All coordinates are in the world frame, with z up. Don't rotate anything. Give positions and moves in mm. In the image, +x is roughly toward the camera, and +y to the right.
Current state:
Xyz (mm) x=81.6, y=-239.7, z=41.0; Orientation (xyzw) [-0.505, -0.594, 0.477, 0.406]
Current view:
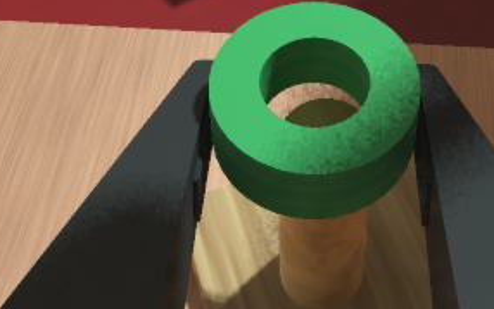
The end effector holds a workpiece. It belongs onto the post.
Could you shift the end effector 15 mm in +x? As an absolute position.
x=96.6, y=-239.7, z=41.0
